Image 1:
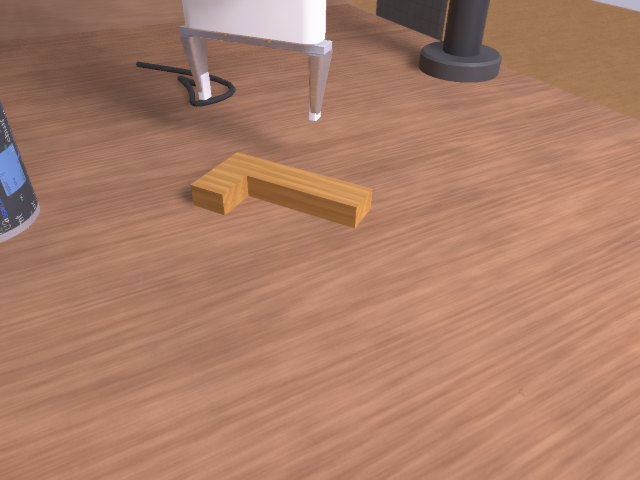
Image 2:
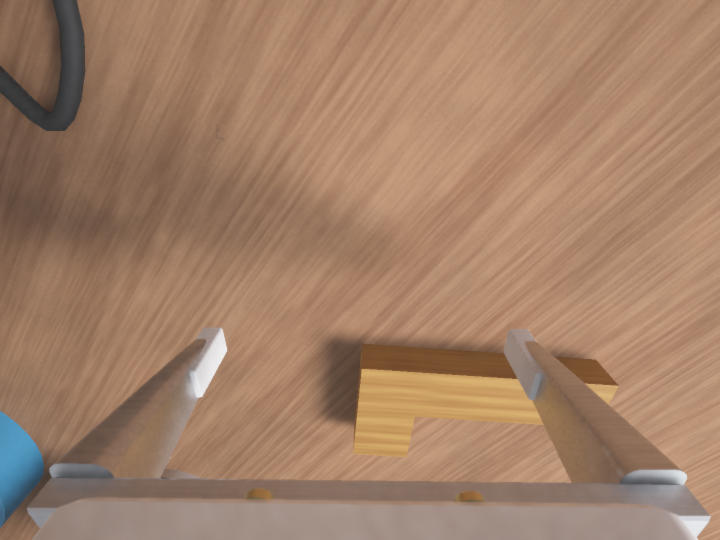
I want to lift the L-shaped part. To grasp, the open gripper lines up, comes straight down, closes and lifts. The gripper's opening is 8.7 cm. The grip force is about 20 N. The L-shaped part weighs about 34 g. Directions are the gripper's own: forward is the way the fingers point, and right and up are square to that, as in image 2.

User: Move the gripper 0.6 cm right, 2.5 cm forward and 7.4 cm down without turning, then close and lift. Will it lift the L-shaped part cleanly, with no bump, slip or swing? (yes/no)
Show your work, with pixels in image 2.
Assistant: Open fingertips: (284, 431) and (469, 433)
Their height above the table: 1.3 cm
Way in: clear.
The fingers overlap it by 0.3 cm from their tips.
Width at the pads: 2.5 cm
Once gripped, the pads press on it about 5° from head-on.
Weight: about 34 g
Center of mass: (457, 393), 3.9 cm horizontally from the middle of where it's gripped
The pads can hold that.
Answer: yes

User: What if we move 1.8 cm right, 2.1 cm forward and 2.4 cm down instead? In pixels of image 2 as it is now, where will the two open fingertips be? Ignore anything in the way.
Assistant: (300, 354) and (520, 356)
